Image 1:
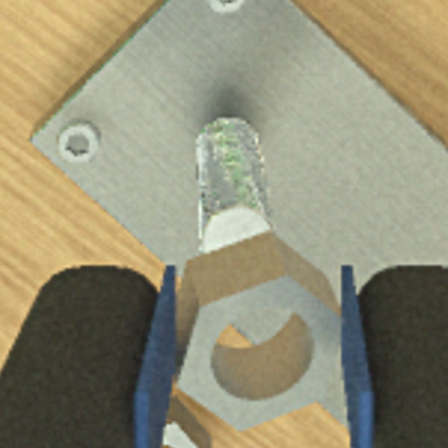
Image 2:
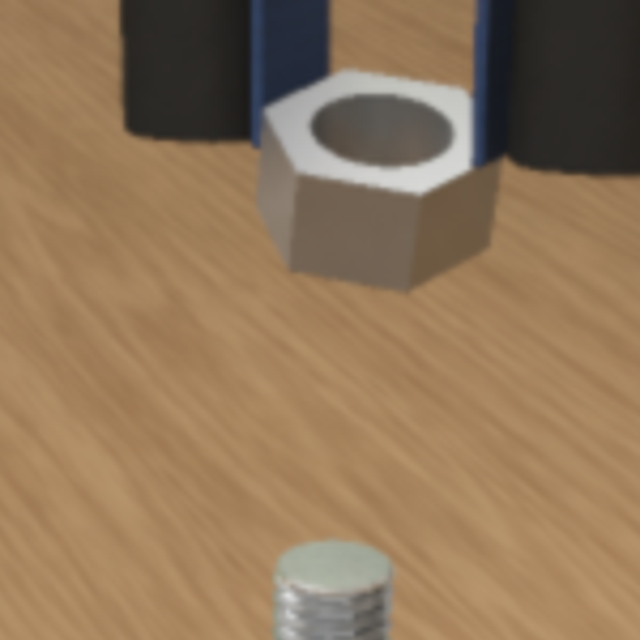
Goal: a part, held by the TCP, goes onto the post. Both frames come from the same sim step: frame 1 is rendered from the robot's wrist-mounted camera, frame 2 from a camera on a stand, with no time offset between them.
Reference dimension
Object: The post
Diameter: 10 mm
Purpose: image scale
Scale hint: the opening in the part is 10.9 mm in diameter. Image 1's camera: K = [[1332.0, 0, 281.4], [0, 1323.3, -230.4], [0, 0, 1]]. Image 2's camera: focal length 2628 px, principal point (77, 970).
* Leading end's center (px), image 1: (246, 304)
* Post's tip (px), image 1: (238, 242)
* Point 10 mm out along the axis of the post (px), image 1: (241, 276)
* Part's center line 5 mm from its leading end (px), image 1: (255, 332)
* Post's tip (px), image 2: (334, 564)
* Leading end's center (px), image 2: (370, 230)
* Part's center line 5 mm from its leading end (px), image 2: (377, 172)
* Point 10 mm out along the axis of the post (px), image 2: (338, 449)
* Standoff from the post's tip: 26.3 mm
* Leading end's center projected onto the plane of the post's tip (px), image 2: (357, 543)
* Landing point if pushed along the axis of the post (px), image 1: (236, 209)

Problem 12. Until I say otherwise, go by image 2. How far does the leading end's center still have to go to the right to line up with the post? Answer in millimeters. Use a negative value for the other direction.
-1.8

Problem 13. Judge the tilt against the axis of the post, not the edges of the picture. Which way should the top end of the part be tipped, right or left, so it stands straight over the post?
It should be tipped left.

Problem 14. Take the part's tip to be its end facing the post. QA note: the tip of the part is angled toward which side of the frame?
Left

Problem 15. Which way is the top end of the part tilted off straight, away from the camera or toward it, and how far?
Toward the camera, 13 degrees

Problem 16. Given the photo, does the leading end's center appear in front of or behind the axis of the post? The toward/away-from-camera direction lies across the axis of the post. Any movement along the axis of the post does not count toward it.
Behind

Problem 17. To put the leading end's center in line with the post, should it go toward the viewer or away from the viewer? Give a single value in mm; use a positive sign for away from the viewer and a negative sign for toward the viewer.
-4.1

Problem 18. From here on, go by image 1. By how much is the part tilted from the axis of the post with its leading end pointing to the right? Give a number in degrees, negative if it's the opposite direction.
-8
